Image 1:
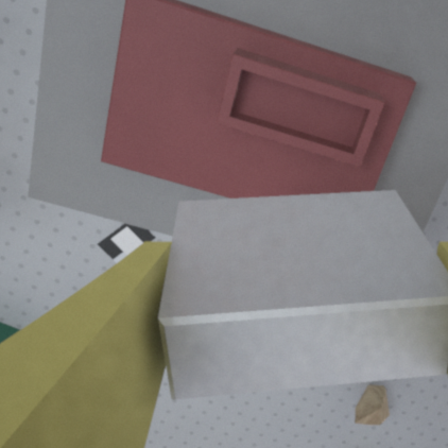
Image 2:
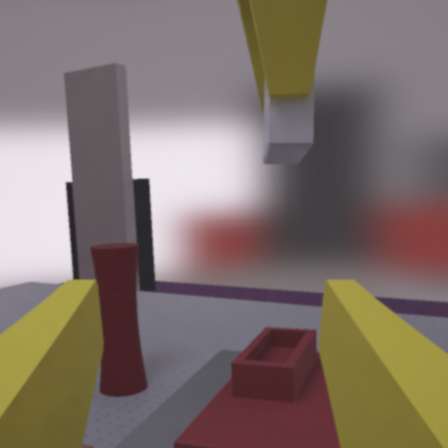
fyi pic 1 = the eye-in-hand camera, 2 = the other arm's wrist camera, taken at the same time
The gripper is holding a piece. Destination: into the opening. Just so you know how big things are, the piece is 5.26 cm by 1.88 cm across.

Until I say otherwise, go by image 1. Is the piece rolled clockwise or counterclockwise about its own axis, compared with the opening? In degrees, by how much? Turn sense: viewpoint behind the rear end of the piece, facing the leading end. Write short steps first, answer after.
Across its leading end, its midline runs from (187, 233) to (387, 221)
Matched to the opening, that would run from (189, 205) to (381, 247)
So it's rolled about 17° counterclockwise
Answer: counterclockwise, 17°
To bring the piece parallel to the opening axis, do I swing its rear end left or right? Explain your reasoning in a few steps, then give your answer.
Leading end at (289, 227)
30 mm back along its center line: (304, 298)
If it were straight, that would be at (285, 293)
The difference has a component of 18.7 px right
At about 4.93 px/mm, that's 18.7 / 4.93 = 3.8 mm
Its rear end leans asin(3.8 / 30) = 7° that way, so its leading end points left
Answer: left
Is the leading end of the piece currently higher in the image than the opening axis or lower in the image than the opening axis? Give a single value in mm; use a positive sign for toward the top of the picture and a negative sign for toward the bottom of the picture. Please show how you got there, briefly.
Leading end at (289, 227), opening at (299, 113)
Gap along the axis ≈ 92.7 mm
Pushed straight in, it lands at (295, 127)
Its miss has a component of 13.9 px toward the bottom of the picture
Scale that way ≈ 2.43 px/mm
Offset = 13.9 / 2.43 = 5.7 mm
Answer: -5.7
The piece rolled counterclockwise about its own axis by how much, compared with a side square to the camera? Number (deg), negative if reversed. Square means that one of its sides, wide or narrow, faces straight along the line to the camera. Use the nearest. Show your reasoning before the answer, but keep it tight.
Across its leading end, its midline runs from (187, 233) to (387, 221)
Square to the camera, that would run from (190, 248) to (387, 207)
So it's rolled about 10° clockwise
Answer: -10
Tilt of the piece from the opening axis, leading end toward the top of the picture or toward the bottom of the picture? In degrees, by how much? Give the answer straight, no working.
up, 3°
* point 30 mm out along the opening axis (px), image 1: (298, 134)
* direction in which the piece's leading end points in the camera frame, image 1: [-0.13, -0.48, 0.87]
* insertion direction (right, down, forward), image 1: [0.00, -0.44, 0.90]
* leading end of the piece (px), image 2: (285, 155)
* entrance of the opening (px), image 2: (277, 344)
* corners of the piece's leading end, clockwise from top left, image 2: (270, 145), (310, 145), (297, 164), (264, 164)
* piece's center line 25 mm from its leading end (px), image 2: (286, 102)
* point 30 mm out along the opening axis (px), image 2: (276, 285)
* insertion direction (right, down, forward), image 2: [0.04, 0.99, 0.15]
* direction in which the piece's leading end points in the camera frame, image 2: [-0.02, 1.00, 0.02]
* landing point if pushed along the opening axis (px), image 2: (289, 345)
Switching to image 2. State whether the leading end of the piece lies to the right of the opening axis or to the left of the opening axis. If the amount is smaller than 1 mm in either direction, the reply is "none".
right
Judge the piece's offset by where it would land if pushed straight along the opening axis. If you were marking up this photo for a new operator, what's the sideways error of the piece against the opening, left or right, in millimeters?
Right, 5.8 mm
